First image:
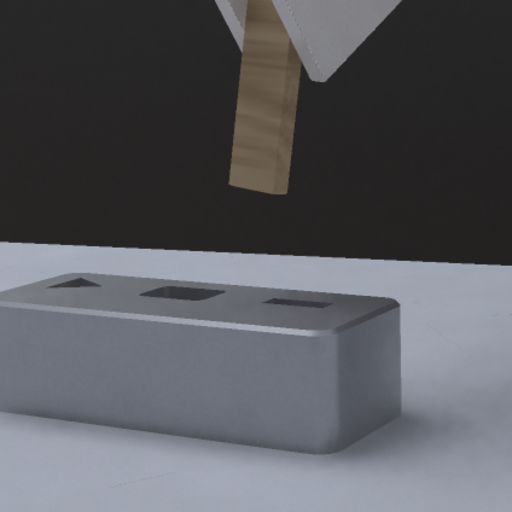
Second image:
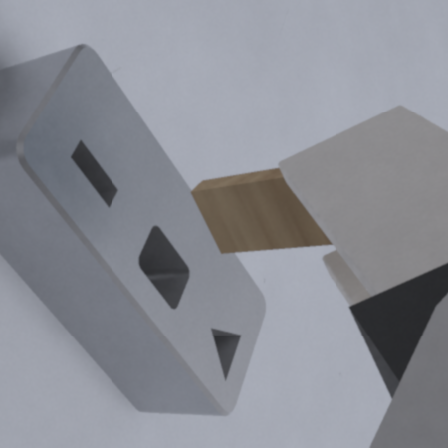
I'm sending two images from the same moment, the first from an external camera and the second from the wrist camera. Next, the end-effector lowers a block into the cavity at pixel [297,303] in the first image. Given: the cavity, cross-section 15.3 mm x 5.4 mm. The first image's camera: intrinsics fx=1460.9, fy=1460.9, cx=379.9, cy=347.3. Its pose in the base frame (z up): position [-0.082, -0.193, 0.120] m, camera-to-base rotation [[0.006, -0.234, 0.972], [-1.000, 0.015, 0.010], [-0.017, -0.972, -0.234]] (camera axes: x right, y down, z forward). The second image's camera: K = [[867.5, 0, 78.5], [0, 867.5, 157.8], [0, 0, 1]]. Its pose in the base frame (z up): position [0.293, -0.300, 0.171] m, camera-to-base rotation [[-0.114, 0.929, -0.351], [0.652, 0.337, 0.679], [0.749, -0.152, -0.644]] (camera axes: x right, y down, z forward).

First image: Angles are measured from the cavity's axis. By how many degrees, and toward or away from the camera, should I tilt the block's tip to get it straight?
2.6 degrees, away from the camera.

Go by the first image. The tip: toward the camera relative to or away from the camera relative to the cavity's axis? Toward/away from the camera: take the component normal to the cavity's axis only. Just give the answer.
Away

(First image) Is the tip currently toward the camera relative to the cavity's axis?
No

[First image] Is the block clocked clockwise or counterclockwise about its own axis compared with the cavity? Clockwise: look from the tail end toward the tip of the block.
Clockwise

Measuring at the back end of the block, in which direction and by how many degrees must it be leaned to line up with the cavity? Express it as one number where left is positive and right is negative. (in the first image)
+8.1°

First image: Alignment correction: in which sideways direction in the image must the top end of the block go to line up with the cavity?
Left

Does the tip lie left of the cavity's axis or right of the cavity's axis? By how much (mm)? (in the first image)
Left, 8.0 mm

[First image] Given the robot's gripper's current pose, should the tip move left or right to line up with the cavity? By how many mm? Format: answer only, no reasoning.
Right, 8.0 mm
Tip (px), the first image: (257, 190)
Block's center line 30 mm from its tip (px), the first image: (272, 53)
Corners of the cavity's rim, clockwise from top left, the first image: (261, 302), (273, 298), (334, 303), (322, 308)
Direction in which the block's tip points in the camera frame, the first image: [-0.12, 0.98, 0.18]
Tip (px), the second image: (210, 217)
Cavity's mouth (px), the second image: (95, 174)
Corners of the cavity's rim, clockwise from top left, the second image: (80, 139), (118, 190), (109, 208), (70, 157)
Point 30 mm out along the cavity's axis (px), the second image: (215, 151)
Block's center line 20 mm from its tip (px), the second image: (295, 206)
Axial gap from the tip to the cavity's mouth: 23.8 mm
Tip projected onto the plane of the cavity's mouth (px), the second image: (116, 229)
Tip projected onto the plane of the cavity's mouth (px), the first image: (261, 295)
